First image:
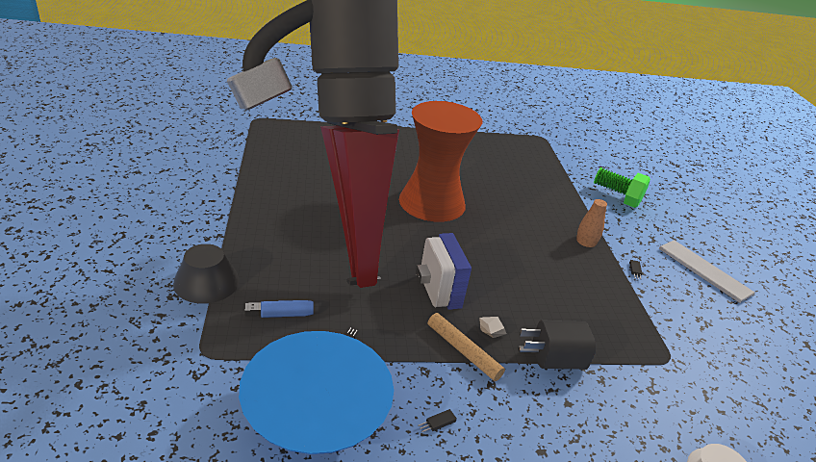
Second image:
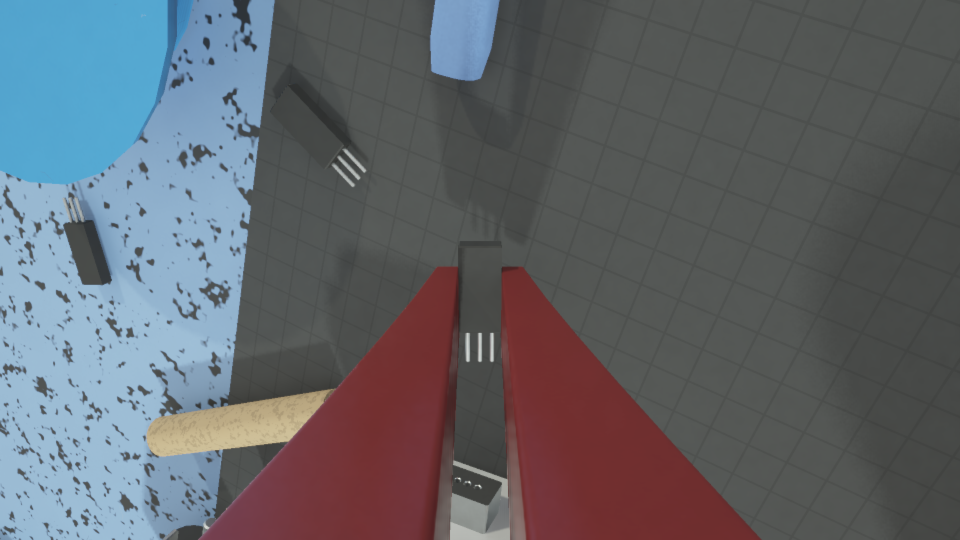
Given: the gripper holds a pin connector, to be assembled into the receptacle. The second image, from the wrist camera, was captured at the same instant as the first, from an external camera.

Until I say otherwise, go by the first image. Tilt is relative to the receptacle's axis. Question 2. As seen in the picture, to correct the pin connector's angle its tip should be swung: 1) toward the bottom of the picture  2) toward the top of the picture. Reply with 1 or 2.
1
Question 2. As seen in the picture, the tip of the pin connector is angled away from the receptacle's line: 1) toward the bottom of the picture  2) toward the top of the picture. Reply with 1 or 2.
2
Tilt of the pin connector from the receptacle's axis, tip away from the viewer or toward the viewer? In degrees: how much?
4 degrees away
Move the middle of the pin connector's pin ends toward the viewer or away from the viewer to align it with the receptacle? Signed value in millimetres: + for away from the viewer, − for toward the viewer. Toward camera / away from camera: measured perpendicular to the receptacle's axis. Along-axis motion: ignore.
0.1
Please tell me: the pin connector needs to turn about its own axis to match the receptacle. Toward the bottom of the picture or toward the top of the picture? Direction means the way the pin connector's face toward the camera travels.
down
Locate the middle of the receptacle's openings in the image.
(418, 274)
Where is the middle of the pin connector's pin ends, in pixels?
(379, 277)
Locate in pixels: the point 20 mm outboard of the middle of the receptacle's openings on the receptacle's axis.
(395, 276)
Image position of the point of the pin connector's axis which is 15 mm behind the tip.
(362, 280)
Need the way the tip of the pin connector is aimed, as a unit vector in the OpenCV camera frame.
[0.93, -0.12, 0.34]
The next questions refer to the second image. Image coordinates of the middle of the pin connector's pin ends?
(480, 360)
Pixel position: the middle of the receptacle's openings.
(467, 483)
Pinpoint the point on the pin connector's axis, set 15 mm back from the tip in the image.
(480, 295)
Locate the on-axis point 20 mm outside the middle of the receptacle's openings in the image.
(475, 411)
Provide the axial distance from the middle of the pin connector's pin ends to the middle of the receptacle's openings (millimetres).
33.0
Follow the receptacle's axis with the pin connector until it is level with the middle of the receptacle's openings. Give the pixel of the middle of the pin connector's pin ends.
(467, 484)
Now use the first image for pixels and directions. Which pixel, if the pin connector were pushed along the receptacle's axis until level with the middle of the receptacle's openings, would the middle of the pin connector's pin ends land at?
(418, 274)
